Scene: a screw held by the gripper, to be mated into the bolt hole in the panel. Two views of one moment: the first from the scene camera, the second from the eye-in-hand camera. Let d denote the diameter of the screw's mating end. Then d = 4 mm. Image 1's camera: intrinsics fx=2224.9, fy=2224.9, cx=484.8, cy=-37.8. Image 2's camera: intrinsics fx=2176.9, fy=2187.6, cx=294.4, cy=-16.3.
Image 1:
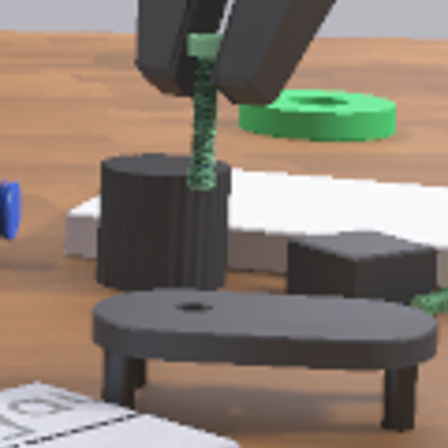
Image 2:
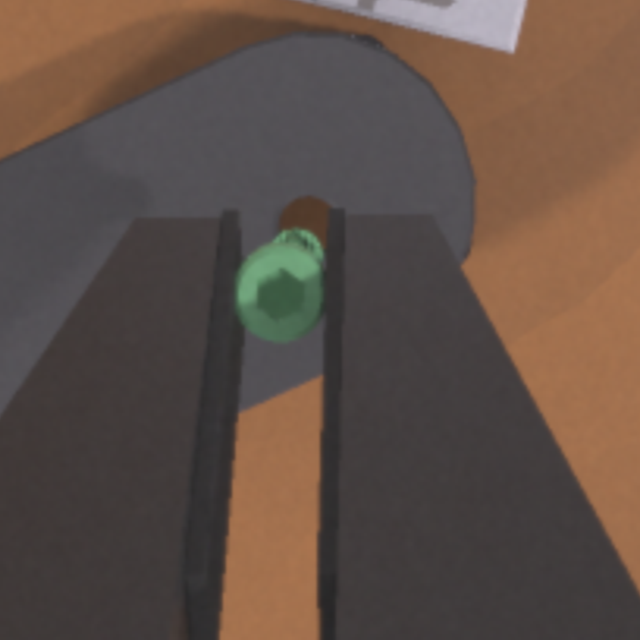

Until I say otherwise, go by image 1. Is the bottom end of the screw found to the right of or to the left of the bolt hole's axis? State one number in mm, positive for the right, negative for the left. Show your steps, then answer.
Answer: Tip at x=201, y=186, bolt hole at x=193, y=306
Gap along the axis ≈ 18.8 mm
Pushed straight in, it lands at x=195, y=306
Its miss has a component of 1.6 px to the right
Scale that way ≈ 6.52 px/mm
Offset = 1.6 / 6.52 = 0.2 mm
=> 0.2
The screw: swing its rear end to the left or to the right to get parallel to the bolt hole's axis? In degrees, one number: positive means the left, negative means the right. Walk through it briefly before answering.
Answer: Tip at x=201, y=186
20 mm back along its center line: x=208, y=57
If it were straight, that would be at x=207, y=57
The difference has a component of 0.3 px to the right
At about 6.58 px/mm, that's 0.3 / 6.58 = 0.0 mm
Its rear end leans asin(0.0 / 20) = 0° that way
=> 0
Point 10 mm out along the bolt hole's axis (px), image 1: x=196, y=243
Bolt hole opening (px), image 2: x=308, y=227
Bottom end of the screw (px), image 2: x=296, y=254
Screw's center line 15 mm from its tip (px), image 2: x=286, y=278
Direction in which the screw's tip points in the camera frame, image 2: [0.05, 0.01, 1.00]
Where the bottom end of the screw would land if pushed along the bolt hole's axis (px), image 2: x=306, y=230
